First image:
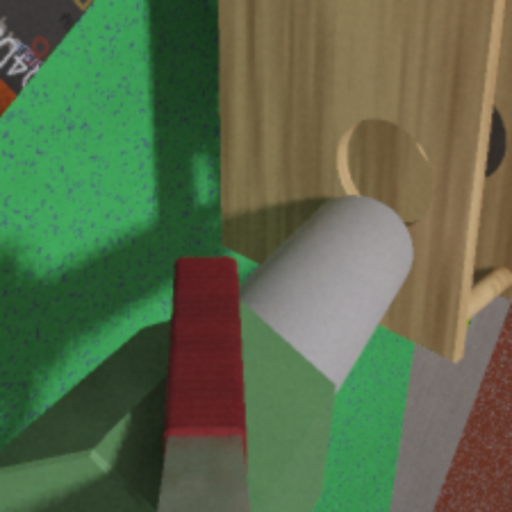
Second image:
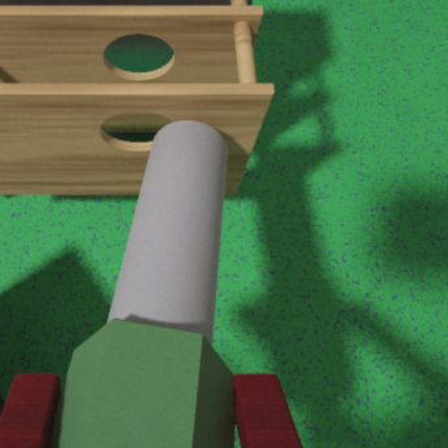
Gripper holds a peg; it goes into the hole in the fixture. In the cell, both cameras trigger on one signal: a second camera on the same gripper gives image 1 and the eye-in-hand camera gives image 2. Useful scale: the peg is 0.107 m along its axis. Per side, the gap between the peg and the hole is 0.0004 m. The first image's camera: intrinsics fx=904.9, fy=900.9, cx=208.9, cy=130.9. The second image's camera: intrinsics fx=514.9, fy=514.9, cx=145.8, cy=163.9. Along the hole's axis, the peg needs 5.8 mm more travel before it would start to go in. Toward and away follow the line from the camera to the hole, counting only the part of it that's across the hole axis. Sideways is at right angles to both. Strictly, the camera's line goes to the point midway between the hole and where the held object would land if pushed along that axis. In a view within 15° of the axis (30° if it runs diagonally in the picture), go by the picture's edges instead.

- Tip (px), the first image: [357, 247]
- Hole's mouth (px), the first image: [383, 173]
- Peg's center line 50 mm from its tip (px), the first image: [274, 351]
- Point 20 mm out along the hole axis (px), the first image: [321, 208]
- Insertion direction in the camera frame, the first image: [0.71, -0.30, 0.64]
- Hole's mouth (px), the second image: [138, 132]
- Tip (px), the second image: [189, 150]
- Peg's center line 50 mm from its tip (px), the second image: [166, 289]
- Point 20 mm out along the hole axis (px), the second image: [137, 192]
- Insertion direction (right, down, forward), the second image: [0.00, -0.89, 0.46]
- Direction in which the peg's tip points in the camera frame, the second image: [0.17, -0.66, 0.74]
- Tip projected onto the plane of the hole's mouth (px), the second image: [188, 134]
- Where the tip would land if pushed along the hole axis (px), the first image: [374, 237]
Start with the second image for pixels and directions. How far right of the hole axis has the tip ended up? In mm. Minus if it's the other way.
15.4
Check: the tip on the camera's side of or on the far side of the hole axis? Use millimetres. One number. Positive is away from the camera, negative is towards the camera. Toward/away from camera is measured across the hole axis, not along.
1.8
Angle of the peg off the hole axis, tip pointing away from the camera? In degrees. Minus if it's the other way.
21
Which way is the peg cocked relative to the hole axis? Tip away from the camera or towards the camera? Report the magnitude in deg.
Away, 21°
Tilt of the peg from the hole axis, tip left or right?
Right
